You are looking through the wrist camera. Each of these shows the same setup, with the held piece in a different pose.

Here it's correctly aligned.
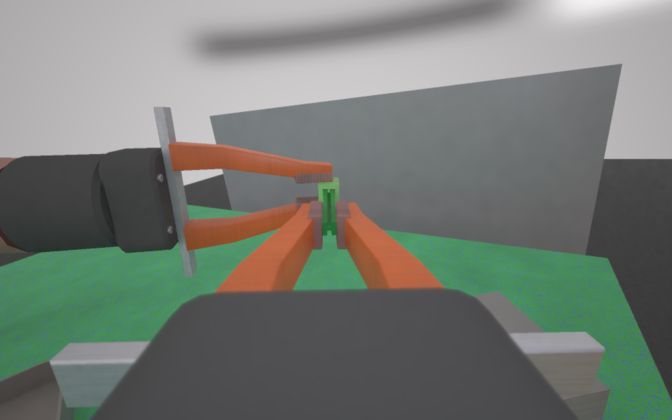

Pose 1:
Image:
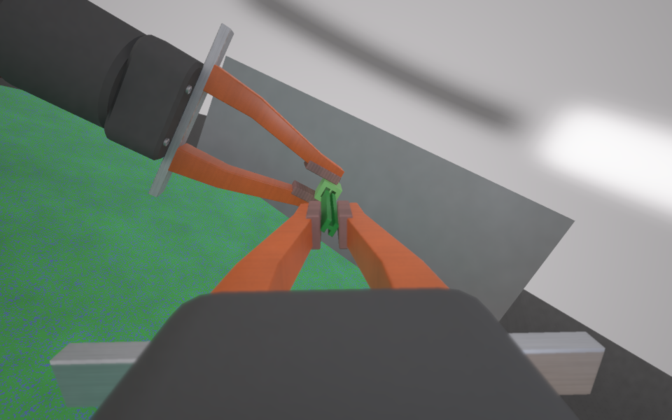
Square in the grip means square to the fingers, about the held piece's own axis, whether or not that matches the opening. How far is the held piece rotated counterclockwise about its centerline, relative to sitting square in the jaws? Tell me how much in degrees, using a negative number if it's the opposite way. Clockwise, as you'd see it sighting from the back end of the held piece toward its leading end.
-31
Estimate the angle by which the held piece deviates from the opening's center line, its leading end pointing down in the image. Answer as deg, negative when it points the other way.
0
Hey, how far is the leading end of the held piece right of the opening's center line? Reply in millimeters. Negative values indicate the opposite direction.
-0.2
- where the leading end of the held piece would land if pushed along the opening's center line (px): (327, 194)

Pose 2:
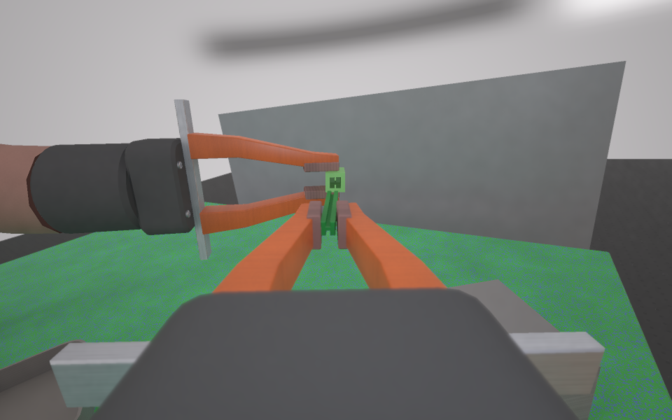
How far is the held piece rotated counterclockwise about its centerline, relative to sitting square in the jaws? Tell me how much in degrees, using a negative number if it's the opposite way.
0
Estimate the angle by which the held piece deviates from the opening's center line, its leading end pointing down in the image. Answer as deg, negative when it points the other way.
0
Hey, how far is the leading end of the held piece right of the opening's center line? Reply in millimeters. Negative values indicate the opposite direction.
-1.7
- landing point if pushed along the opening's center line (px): (332, 189)

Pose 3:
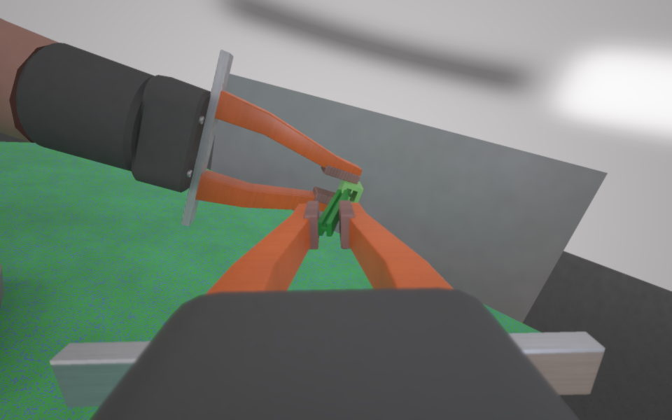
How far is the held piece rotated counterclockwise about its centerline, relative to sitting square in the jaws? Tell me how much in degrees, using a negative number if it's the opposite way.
0
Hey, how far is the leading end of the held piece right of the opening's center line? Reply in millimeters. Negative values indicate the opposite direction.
-4.8
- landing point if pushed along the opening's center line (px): (342, 191)

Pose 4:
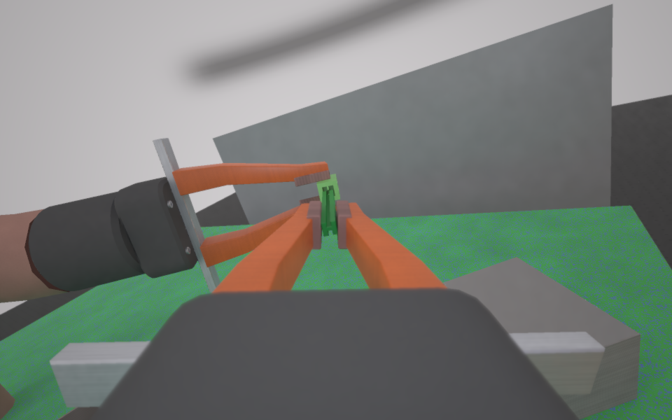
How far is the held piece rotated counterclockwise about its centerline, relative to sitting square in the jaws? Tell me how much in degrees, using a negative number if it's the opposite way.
11
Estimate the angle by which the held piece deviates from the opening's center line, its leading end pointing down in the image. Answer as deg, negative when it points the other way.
0
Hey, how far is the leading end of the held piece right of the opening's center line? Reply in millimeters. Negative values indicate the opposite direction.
0.0
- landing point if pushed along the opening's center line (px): (328, 191)

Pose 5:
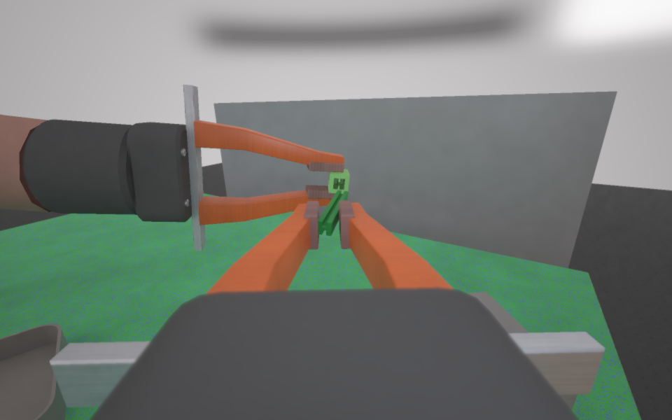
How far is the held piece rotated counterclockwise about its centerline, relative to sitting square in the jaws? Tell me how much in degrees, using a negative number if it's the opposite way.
-5
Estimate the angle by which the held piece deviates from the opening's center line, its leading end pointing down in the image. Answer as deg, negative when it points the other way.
0
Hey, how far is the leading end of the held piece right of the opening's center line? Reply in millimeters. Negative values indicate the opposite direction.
1.8
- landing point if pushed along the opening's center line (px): (341, 189)

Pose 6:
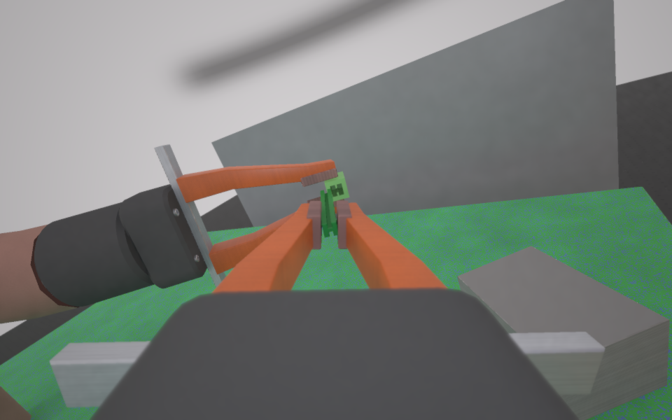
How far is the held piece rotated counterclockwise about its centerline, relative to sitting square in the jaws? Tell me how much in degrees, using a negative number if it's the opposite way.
11
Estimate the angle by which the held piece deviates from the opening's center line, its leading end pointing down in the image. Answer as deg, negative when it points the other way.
-1
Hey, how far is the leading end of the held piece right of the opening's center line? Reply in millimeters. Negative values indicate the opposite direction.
-7.4
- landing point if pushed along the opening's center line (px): (326, 192)

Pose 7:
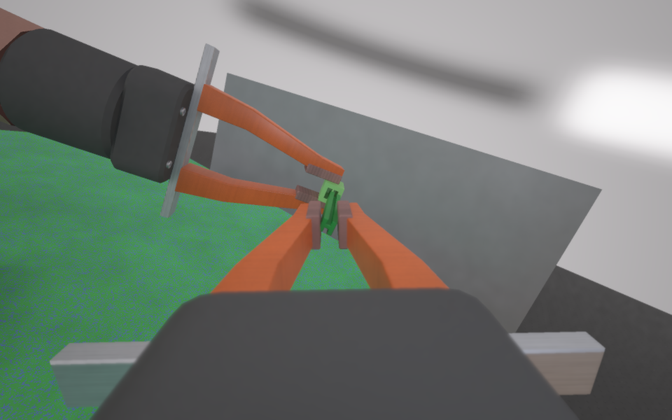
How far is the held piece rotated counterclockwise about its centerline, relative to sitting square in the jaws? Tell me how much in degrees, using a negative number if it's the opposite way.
-26
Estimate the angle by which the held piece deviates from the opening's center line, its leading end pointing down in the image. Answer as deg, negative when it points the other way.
1
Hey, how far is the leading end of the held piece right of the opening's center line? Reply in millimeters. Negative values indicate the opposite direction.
1.9
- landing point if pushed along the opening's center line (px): (333, 195)
